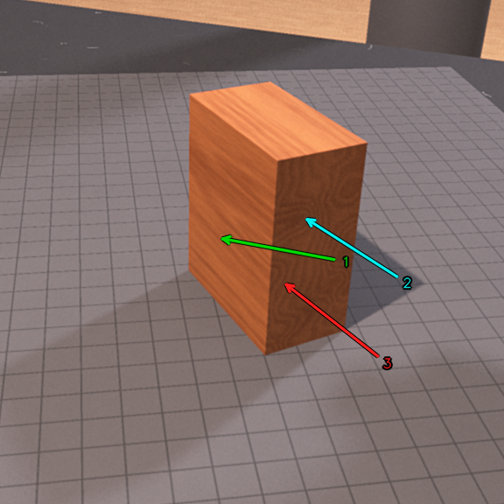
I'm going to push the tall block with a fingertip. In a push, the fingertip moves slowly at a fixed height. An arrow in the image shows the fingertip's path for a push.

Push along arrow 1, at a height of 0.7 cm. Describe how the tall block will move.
It slides, and turns counterclockwise by about 25° (seen from above).
